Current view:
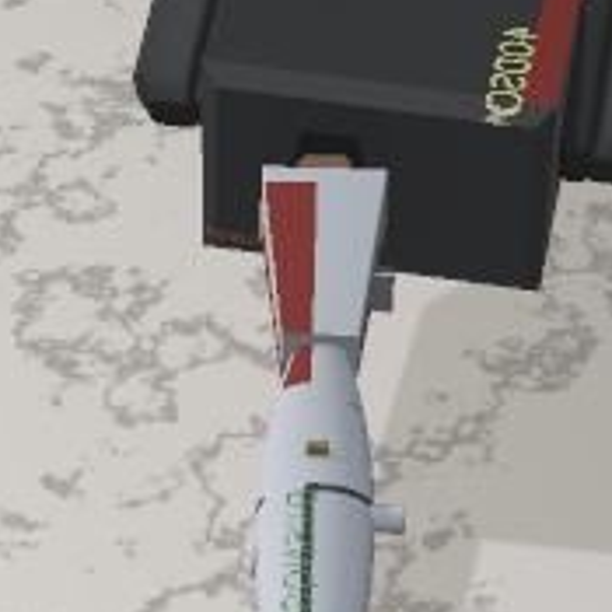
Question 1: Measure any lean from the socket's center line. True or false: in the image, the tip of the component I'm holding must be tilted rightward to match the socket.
True

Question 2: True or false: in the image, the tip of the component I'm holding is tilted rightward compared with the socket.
False

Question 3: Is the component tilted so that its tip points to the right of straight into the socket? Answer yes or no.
no
